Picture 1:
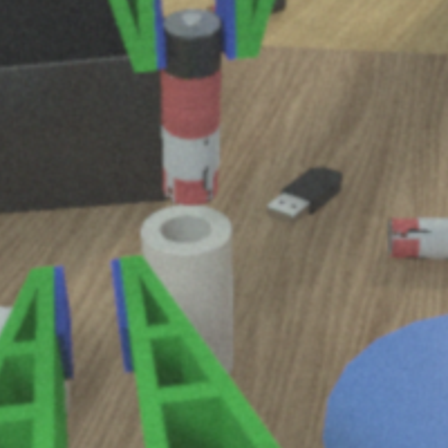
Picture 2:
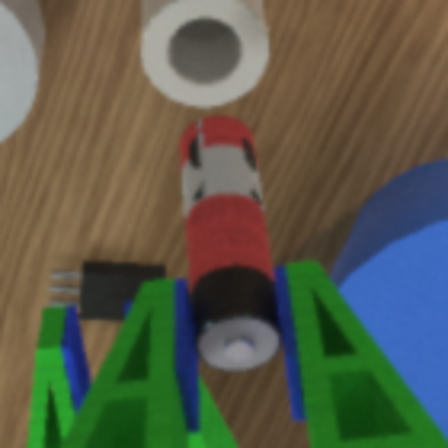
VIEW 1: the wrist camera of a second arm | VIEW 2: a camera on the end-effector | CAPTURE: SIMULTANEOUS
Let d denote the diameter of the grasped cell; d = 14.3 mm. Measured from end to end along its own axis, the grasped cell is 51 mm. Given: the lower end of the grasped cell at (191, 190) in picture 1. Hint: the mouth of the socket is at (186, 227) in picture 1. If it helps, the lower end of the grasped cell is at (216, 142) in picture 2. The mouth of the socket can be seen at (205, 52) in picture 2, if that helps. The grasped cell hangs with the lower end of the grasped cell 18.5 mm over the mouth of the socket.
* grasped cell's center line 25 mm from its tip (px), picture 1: (191, 112)
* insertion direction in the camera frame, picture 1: [0.10, 0.86, 0.50]
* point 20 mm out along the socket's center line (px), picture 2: (209, 101)
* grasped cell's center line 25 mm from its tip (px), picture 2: (226, 234)
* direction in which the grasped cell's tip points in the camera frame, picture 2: [-0.07, -0.67, 0.74]
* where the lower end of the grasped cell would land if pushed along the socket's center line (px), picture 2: (212, 95)
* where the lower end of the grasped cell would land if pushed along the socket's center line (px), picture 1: (193, 247)
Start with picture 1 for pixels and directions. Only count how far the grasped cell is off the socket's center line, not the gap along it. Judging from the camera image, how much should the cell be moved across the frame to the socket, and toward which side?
1.8 mm toward the left
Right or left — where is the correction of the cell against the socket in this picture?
Left
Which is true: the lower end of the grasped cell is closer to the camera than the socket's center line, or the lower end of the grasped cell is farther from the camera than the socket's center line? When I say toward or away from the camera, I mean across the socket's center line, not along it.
closer
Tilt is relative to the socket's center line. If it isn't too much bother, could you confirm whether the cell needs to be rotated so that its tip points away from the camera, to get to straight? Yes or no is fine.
No
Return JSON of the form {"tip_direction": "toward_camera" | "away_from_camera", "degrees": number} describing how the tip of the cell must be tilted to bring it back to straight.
{"tip_direction": "toward_camera", "degrees": 8.9}
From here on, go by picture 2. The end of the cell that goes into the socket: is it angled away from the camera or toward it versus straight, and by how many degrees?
Toward the camera, 9.0°
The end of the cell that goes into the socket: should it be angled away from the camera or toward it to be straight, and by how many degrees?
Away from the camera, 9.0°
